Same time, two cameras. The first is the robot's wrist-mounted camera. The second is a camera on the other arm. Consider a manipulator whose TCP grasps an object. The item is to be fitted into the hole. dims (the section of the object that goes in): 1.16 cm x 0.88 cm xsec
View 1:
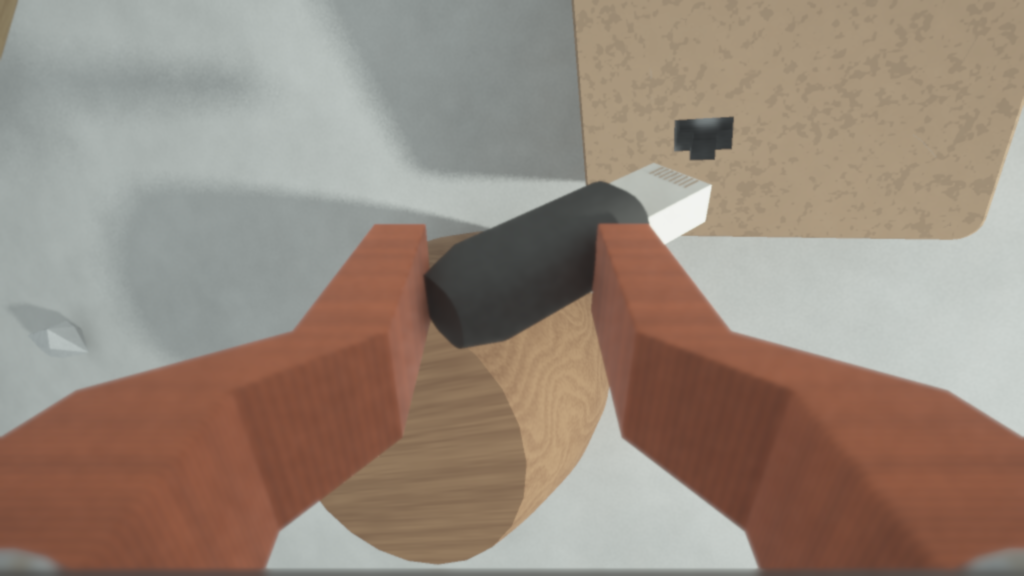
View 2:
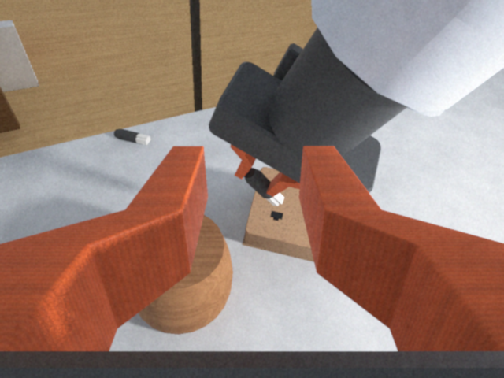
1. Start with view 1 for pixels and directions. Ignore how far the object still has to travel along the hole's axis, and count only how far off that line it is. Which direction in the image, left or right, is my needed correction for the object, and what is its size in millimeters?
Right, 2 mm
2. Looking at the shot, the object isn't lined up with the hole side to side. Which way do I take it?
Right
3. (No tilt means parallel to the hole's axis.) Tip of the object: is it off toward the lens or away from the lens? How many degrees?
Toward the lens, 6.0°
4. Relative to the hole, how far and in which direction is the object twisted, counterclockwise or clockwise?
It's twisted 8.2° clockwise.
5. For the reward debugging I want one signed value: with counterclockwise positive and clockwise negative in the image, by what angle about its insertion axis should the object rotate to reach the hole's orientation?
8.2°
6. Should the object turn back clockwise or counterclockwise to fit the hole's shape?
counterclockwise
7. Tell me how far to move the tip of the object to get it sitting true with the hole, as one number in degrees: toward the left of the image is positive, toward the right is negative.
33.5°
